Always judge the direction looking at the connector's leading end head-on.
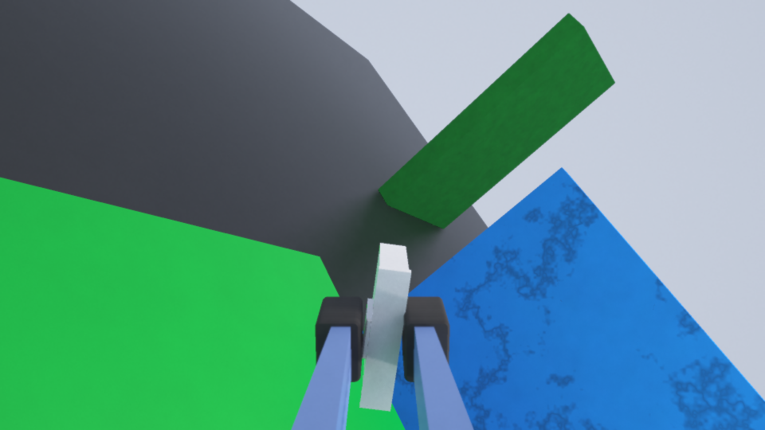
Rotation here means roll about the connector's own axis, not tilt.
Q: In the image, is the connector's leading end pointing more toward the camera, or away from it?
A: away
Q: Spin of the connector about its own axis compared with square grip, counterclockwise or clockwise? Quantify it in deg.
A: 8° counterclockwise
